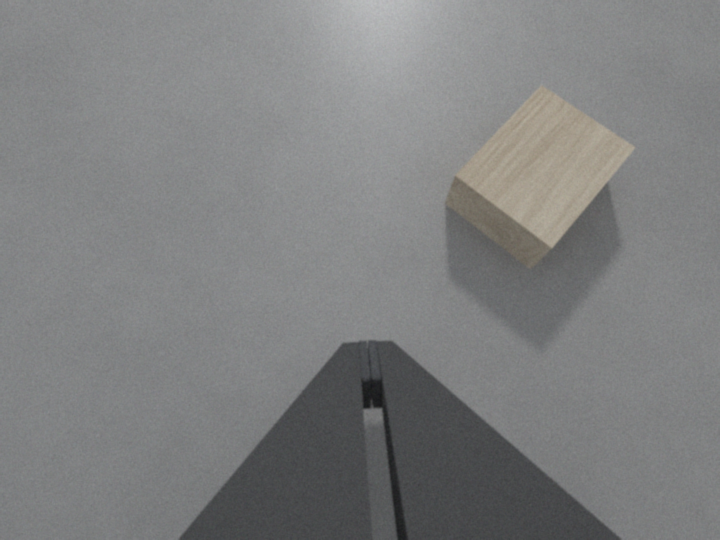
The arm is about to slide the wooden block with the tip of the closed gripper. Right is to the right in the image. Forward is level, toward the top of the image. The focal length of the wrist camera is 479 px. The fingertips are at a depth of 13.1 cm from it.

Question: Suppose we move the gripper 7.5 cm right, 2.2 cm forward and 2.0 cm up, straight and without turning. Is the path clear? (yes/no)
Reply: yes

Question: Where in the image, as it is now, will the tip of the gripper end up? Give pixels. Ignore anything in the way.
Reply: (668, 252)

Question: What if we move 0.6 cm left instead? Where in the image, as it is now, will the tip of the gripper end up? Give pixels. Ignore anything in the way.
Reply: (347, 353)
